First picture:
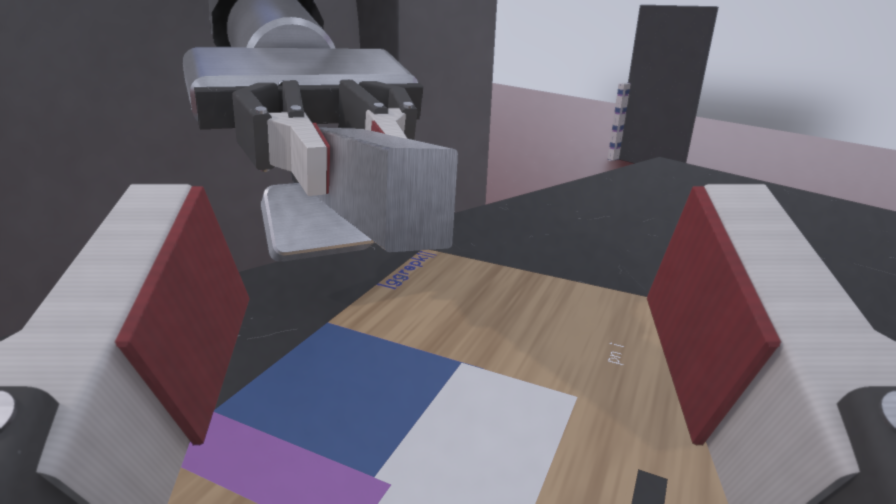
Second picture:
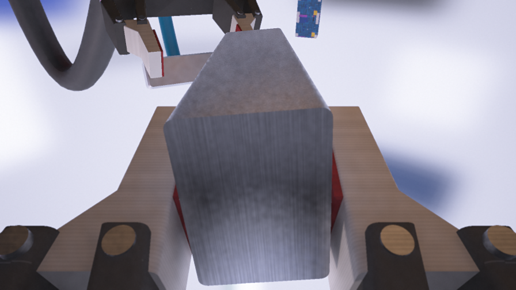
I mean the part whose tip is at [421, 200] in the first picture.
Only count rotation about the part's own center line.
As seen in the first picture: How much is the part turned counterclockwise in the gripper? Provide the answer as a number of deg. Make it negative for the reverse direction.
-4.7

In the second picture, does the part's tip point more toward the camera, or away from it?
Away

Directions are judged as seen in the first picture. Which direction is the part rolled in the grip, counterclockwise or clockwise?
Clockwise

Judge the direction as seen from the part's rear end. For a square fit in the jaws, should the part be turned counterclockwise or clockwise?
Clockwise

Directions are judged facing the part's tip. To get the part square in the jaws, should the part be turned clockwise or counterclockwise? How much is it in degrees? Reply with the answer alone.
Counterclockwise, 4.7 deg
